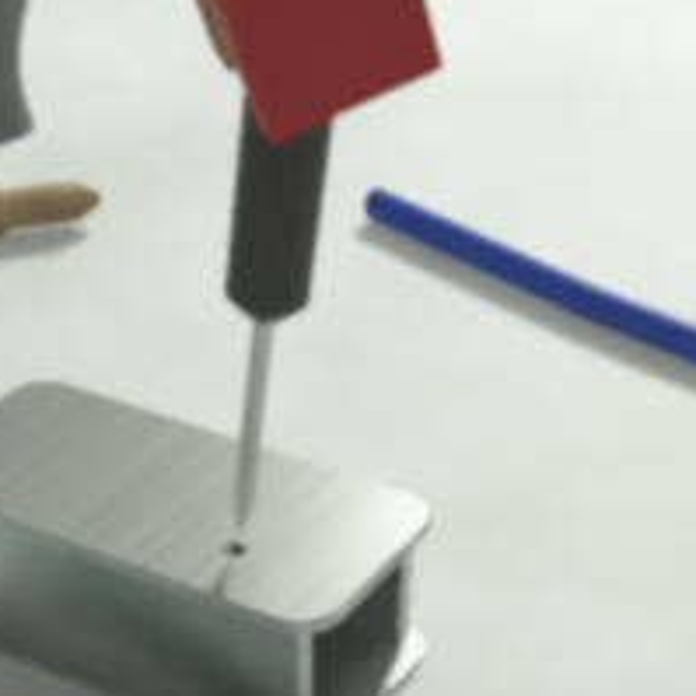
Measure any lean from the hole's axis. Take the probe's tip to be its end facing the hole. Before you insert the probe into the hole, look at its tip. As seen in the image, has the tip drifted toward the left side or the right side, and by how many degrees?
The left side, 6 degrees
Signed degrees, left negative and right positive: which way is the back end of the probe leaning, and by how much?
+6°
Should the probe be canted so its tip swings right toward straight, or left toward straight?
Right
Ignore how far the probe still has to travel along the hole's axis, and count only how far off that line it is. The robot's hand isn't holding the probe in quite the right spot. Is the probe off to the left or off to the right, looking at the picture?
It's off to the right.
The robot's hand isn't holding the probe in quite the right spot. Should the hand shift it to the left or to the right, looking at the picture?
It should shift it to the left.
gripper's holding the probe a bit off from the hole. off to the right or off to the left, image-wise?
to the right
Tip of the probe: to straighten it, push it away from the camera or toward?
Toward
